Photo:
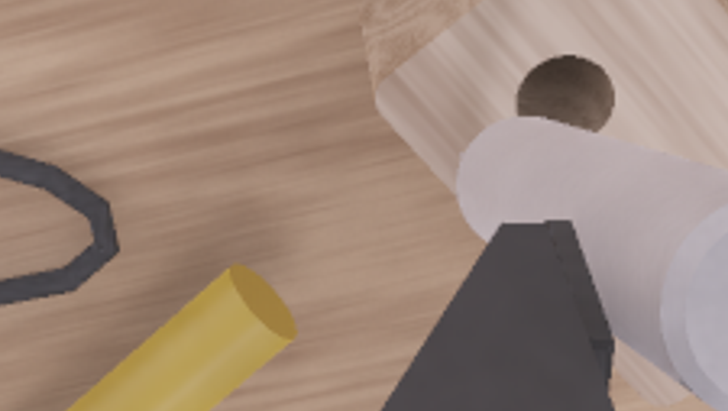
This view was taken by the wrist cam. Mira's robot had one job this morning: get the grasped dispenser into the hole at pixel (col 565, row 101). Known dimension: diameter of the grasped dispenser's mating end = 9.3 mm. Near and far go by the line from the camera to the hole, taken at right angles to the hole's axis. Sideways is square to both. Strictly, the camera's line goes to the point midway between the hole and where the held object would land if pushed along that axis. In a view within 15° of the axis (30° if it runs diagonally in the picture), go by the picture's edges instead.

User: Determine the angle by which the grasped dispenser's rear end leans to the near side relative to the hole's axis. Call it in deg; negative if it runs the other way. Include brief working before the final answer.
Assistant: Leading end at (469, 156)
50 mm back along its center line: (567, 205)
If it were straight, that would be at (539, 407)
The difference has a component of 164.3 px to the near side
At about 10.77 px/mm, that's 164.3 / 10.77 = 15.3 mm
Its rear end leans asin(15.3 / 50) = 18° that way, so its leading end points to the far side
Final answer: 18
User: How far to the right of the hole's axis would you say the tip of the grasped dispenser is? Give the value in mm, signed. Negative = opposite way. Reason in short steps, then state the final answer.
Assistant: Leading end at (469, 156), hole at (565, 101)
Gap along the axis ≈ 2.5 mm
Pushed straight in, it lands at (466, 147)
Its miss has a component of 108.4 px left
Scale that way ≈ 9.43 px/mm
Offset = 108.4 / 9.43 = 11.5 mm
Final answer: -11.5
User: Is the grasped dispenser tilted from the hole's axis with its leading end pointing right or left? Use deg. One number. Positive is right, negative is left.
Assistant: -9
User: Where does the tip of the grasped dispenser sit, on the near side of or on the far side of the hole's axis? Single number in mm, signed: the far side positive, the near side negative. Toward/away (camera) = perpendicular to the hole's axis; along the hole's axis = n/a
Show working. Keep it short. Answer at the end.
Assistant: Leading end at (469, 156), hole at (565, 101)
Gap along the axis ≈ 2.5 mm
Pushed straight in, it lands at (466, 147)
Its miss has a component of 11.8 px to the far side
Scale that way ≈ 8.46 px/mm
Offset = 11.8 / 8.46 = 1.4 mm
Final answer: 1.4
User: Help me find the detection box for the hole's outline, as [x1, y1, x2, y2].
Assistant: [515, 55, 614, 146]
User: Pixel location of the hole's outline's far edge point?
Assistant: (579, 143)
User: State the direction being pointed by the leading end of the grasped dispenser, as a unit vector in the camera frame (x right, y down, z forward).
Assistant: [0.00, -0.07, 1.00]
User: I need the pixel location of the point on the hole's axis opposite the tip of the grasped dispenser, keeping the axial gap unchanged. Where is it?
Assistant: (568, 110)
